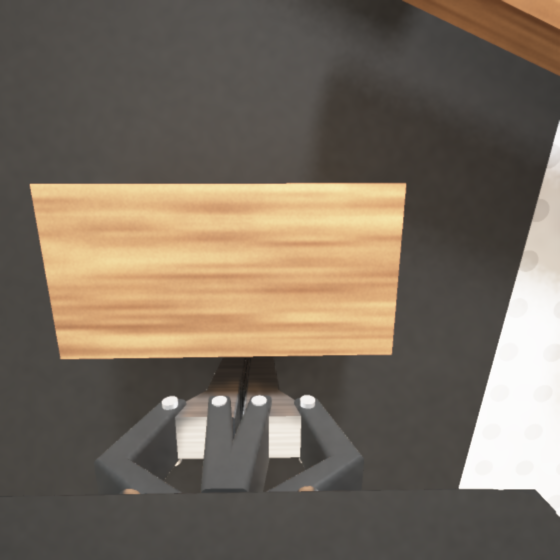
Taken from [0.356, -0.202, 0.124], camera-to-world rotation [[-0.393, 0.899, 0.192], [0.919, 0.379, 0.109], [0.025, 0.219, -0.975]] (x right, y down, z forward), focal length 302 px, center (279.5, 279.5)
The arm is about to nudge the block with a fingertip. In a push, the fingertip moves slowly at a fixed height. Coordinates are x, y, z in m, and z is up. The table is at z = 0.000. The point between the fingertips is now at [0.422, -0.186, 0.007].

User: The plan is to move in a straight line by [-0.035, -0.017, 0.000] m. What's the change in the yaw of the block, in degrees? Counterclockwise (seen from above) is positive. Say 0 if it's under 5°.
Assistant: 0

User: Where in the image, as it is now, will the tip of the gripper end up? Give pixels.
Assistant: [241, 283]
